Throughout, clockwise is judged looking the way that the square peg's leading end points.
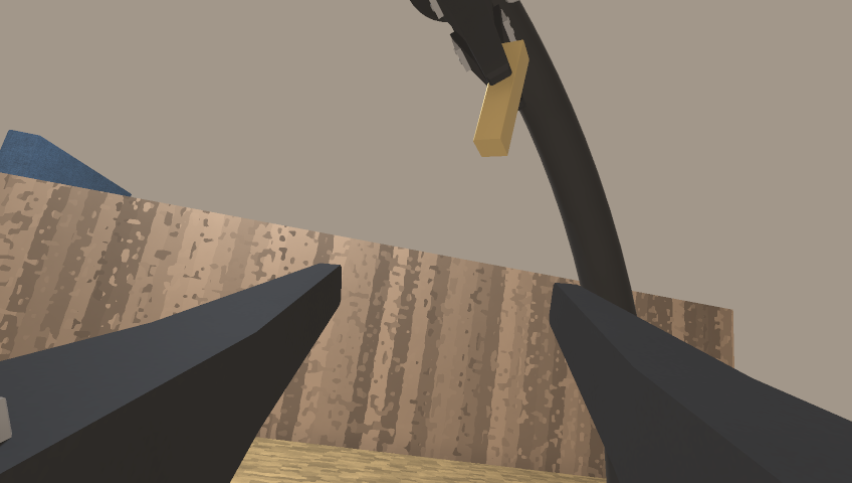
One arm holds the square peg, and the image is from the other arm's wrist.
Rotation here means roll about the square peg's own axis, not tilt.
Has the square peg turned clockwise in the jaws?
no
